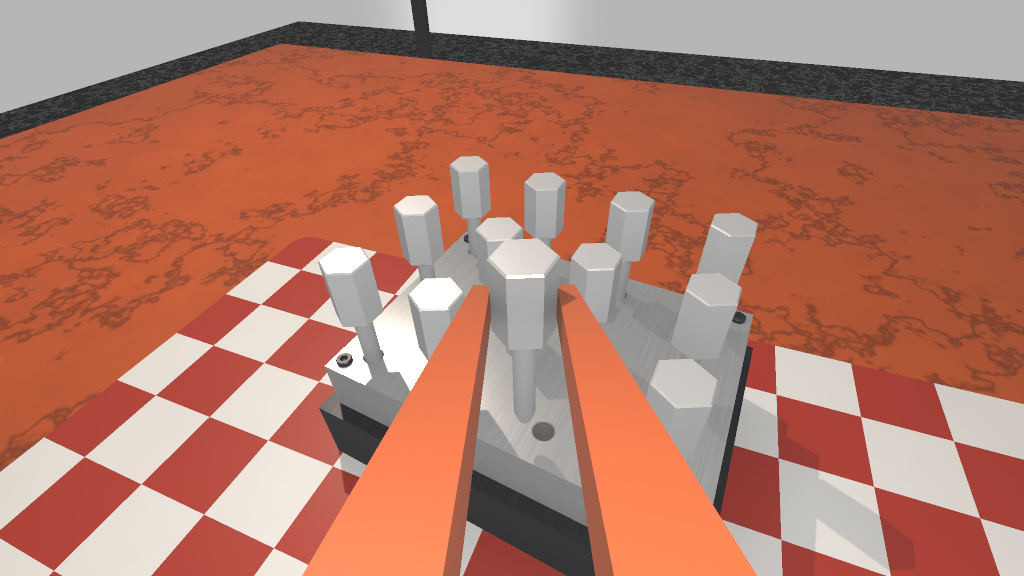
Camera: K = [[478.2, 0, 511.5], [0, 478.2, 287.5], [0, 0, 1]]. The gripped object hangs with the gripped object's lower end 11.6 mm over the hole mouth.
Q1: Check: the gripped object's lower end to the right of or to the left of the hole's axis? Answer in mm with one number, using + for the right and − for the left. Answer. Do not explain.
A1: -6.2
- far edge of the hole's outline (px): (543, 421)
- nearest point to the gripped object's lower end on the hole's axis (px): (544, 410)
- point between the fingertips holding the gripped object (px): (523, 297)
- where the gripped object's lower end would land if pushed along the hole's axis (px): (524, 438)
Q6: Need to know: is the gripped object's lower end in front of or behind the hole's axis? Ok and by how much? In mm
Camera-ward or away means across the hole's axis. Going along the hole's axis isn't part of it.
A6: 3.0 mm in front
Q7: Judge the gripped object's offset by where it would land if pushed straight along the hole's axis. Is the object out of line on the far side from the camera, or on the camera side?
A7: On the camera side, 3.0 mm.
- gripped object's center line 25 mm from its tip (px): (524, 366)
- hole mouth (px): (543, 430)
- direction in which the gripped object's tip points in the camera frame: [0.02, 0.76, 0.65]
